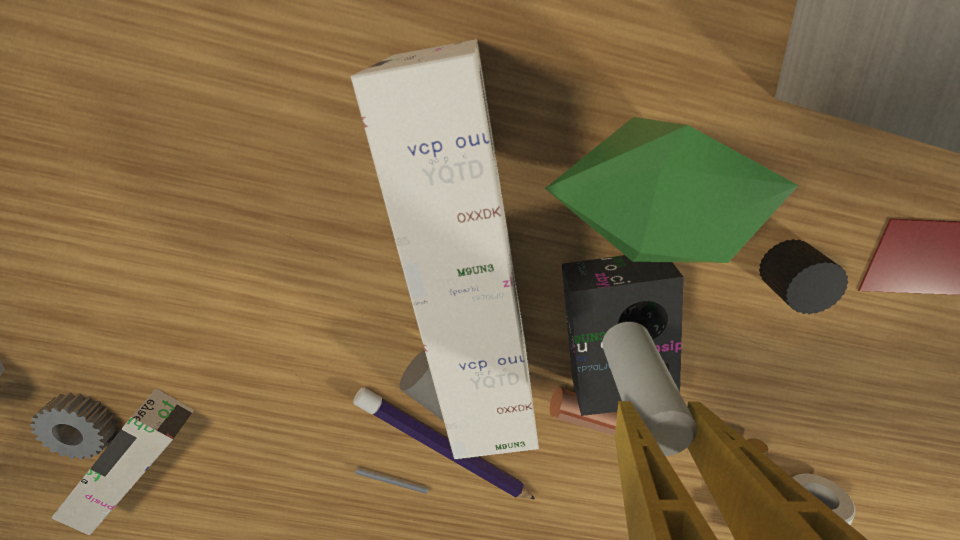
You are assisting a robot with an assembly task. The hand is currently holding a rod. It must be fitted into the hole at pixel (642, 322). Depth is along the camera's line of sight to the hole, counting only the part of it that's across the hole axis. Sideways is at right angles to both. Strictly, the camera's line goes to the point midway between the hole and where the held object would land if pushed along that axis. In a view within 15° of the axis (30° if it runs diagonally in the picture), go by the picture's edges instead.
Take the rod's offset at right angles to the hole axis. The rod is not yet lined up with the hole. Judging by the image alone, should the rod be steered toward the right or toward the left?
Toward the right
